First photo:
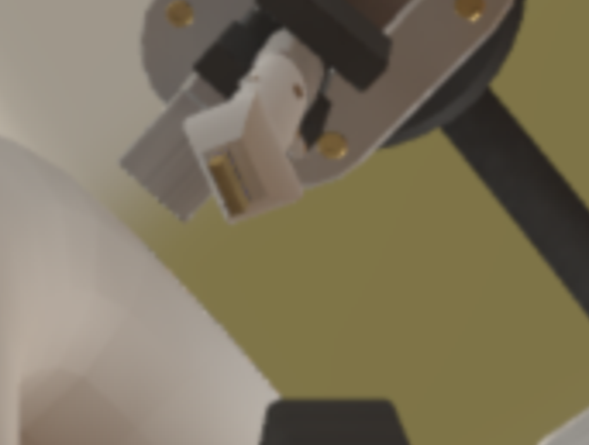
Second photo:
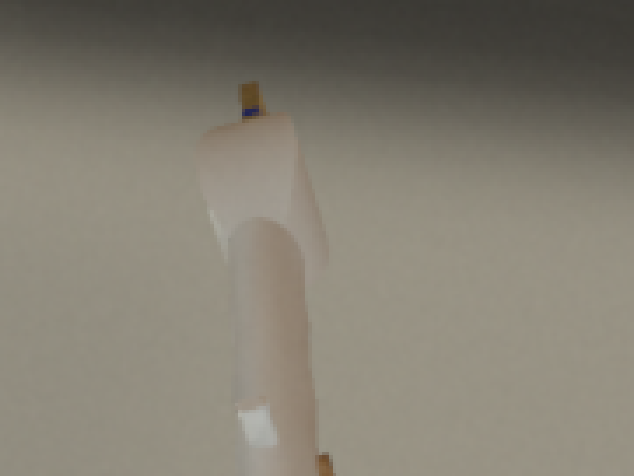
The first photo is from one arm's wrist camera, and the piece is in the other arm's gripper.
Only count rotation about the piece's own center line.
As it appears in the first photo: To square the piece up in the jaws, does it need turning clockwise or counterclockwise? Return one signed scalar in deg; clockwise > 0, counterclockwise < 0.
-25
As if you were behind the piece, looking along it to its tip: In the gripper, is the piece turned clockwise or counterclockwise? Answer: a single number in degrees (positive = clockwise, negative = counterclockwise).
-25
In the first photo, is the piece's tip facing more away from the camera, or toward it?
Toward
